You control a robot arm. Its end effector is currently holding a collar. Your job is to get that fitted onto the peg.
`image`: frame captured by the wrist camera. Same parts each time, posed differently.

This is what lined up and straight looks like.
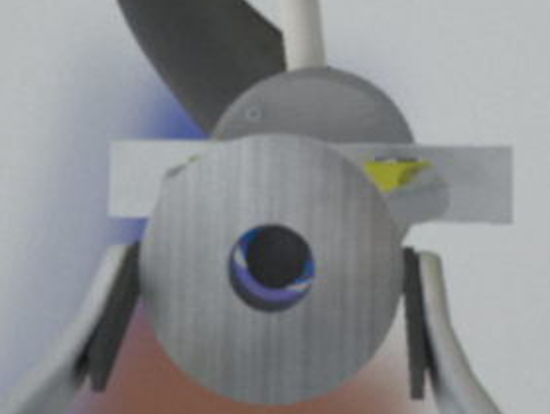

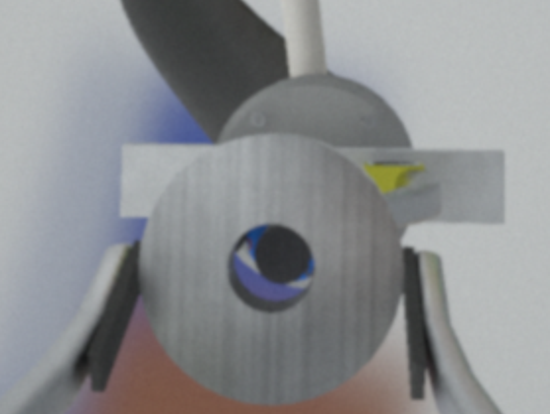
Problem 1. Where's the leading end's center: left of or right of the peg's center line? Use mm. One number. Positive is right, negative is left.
0.0
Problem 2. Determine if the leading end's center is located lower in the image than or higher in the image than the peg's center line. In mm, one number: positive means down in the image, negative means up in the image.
-1.9
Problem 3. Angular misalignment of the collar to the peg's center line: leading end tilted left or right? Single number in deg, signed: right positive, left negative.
0
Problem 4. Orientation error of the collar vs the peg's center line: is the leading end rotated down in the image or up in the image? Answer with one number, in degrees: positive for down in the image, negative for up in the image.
0
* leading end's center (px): [275, 258]

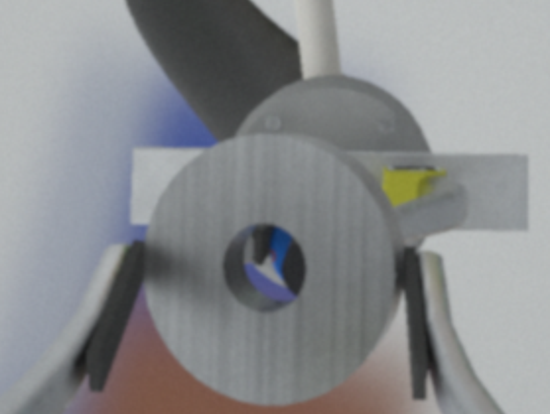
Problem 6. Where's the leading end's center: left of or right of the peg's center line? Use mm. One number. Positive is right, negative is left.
-4.2
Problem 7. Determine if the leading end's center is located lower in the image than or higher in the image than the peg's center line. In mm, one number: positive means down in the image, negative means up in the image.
-2.7
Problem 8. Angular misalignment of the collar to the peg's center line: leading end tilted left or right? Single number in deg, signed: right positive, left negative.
+14
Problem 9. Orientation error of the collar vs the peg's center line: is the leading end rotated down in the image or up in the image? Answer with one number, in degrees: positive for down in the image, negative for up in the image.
0
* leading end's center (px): [283, 258]

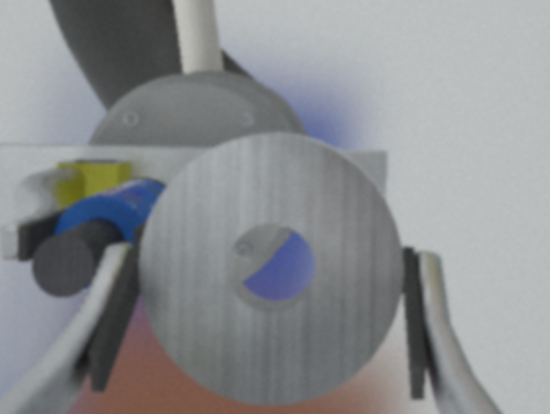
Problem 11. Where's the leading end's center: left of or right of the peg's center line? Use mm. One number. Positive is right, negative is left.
+33.5
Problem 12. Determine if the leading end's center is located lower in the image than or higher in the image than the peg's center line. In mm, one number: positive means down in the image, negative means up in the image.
-1.3
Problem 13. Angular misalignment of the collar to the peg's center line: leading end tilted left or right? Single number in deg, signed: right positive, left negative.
+1
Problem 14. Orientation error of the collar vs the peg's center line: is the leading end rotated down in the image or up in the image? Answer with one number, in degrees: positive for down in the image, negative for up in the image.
0
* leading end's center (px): [275, 258]

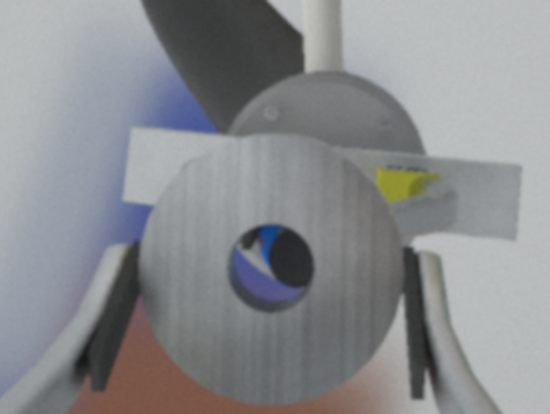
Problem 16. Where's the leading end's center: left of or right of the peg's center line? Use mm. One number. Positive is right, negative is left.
-3.1
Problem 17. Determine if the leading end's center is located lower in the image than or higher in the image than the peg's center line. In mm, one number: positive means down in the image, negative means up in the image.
-1.0
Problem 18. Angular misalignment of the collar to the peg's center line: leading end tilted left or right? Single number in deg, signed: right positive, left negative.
0
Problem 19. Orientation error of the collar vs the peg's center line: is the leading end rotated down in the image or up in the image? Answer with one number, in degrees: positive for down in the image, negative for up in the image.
0
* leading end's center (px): [275, 258]
